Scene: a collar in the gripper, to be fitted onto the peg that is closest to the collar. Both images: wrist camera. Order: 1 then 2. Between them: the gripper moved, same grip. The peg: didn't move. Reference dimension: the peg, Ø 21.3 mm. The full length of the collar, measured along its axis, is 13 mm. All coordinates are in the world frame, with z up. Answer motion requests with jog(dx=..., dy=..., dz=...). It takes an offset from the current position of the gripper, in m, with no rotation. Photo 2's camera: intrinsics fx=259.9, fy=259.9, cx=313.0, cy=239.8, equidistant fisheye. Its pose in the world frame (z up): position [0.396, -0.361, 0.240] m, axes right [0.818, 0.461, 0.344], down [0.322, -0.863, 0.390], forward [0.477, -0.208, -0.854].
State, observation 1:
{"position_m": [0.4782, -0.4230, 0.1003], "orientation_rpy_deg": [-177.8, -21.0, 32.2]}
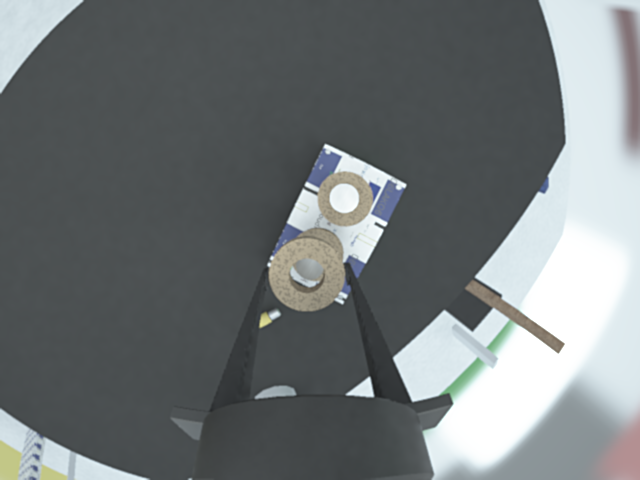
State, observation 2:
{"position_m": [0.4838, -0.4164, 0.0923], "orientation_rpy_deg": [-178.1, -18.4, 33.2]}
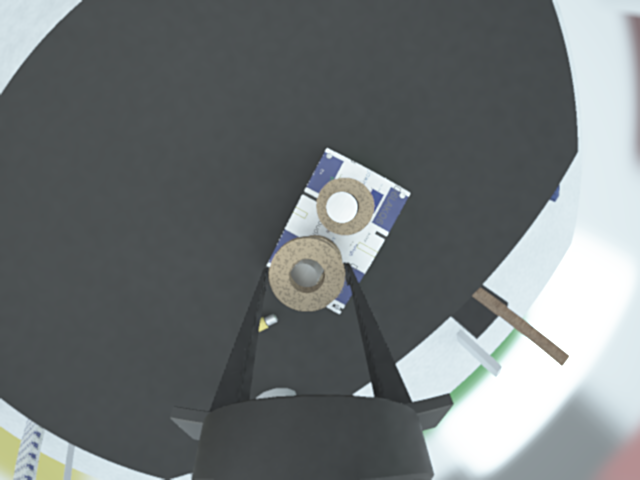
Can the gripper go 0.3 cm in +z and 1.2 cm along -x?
jog(dx=-0.0120, dy=0.0000, dz=0.0030)
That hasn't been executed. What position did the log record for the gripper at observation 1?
[0.4782, -0.4230, 0.1003]
